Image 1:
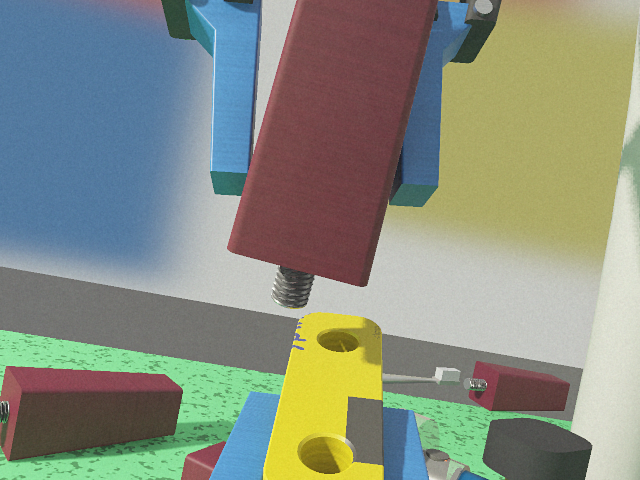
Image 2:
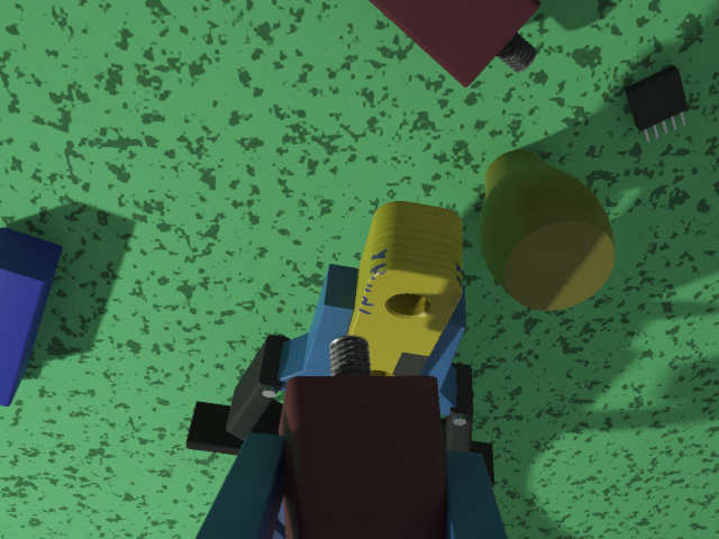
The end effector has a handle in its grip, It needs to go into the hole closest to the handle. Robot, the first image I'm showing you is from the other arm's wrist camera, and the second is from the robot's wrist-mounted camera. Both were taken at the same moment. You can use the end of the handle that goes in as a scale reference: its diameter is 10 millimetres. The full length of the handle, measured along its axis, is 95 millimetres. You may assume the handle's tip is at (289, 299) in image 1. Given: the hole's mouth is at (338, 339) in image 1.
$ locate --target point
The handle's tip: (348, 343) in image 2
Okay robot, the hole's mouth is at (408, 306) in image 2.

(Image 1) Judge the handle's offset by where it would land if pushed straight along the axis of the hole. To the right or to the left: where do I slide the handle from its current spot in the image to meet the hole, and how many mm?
To the right, 14.1 mm

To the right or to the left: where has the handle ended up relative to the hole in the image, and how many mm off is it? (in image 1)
To the left, 14.1 mm

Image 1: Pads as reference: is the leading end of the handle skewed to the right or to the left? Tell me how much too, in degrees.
left, 9°

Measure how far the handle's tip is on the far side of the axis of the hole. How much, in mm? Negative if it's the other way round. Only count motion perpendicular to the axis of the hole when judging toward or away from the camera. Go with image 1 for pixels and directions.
-2.1

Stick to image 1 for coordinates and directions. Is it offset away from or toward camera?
Toward

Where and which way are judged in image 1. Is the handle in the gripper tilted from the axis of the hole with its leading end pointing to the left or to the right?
left

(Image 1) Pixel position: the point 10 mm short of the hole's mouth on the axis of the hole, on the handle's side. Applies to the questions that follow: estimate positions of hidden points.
(342, 307)

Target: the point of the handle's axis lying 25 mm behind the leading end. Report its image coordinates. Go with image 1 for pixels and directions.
(312, 211)

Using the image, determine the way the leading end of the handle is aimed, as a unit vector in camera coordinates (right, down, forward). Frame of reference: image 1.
[-0.25, 0.90, 0.36]

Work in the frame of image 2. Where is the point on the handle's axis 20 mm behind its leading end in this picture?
(354, 420)

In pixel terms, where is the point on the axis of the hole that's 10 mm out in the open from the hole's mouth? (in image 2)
(406, 340)

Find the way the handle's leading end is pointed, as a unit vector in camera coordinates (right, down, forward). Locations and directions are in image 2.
[-0.09, -0.82, 0.56]

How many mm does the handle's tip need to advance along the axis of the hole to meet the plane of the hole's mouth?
11.9 mm

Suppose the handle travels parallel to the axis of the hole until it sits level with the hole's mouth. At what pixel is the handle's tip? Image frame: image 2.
(353, 303)

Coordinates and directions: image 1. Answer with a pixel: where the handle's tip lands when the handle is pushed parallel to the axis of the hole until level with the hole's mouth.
(286, 339)

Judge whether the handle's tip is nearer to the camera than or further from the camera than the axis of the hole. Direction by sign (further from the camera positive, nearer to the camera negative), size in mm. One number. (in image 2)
0.8

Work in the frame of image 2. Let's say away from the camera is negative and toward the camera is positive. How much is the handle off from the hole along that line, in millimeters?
-0.8 mm
